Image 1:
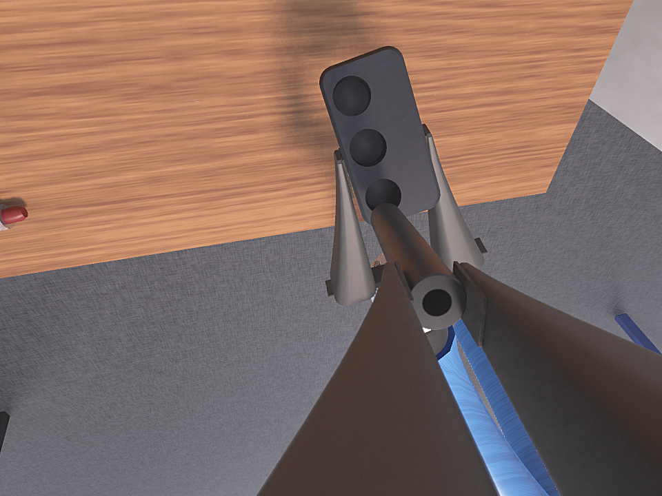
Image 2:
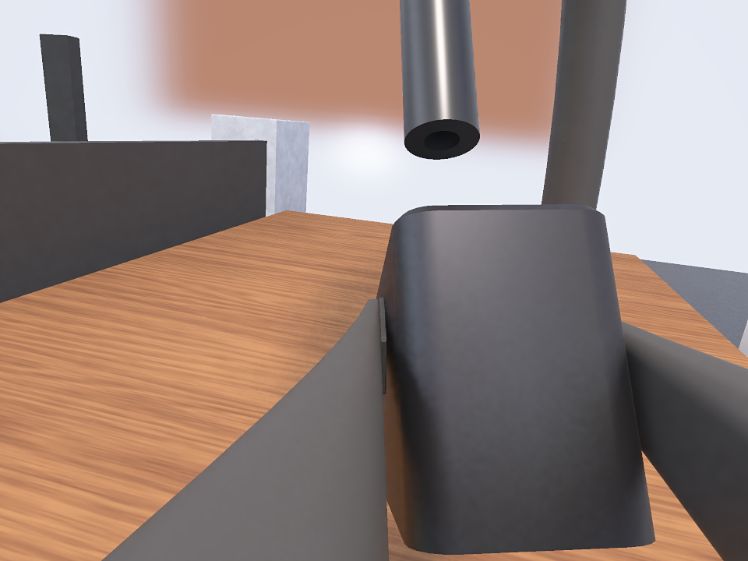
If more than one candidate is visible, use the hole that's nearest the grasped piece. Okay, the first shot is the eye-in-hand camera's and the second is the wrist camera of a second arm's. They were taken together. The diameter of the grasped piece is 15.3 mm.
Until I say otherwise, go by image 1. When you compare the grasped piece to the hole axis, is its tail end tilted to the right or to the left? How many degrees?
right, 1°
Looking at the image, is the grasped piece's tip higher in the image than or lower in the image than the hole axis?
lower
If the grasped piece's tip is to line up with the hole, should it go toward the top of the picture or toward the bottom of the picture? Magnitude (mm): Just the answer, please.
up, 8 mm
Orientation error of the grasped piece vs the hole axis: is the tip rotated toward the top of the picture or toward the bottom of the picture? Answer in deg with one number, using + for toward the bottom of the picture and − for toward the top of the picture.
+1
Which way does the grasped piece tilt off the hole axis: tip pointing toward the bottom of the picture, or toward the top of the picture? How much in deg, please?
down, 1°
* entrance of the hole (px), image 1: (383,196)
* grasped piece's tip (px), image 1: (386,218)
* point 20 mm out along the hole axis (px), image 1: (387,203)
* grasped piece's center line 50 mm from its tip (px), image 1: (402,245)
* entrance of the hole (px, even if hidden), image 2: (452,228)
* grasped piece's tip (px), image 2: (441,140)
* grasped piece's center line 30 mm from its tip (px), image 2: (435,19)
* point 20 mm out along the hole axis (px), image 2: (446,143)
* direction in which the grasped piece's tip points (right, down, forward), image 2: [0.01, 0.96, -0.26]
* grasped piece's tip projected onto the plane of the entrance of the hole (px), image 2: (446,215)
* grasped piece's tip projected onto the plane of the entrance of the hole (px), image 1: (382,212)
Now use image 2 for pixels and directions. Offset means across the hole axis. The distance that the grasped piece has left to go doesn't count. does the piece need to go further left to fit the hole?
no
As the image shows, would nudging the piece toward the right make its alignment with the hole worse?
No
